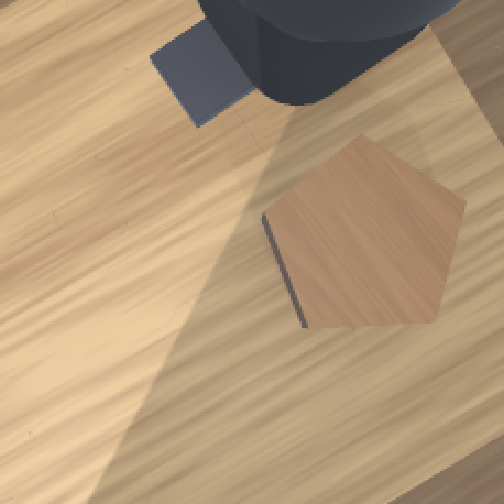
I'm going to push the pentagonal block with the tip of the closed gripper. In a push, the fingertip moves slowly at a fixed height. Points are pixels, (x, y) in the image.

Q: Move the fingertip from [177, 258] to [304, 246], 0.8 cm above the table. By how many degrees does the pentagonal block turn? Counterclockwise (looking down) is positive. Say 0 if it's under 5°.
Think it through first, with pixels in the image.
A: In the image, it goes mostly right.
The center of mass is at [361, 242].
The push's line passes through the center of mass.
Pushing right, through the center of mass, slides it with almost no turn.
Answer: 0
